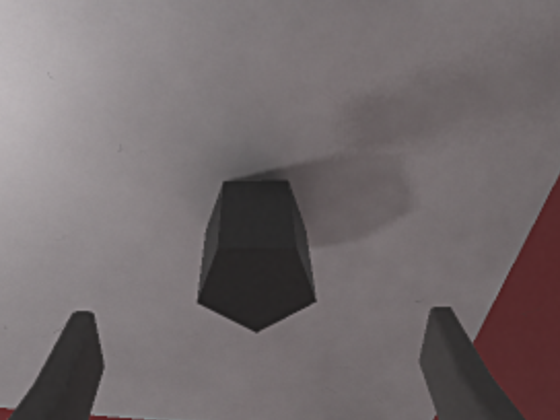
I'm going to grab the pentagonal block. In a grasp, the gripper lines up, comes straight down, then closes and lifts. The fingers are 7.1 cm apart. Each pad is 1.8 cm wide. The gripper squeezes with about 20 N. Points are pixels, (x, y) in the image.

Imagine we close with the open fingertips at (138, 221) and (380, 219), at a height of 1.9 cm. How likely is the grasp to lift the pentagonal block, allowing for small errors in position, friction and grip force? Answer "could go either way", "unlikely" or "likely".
likely
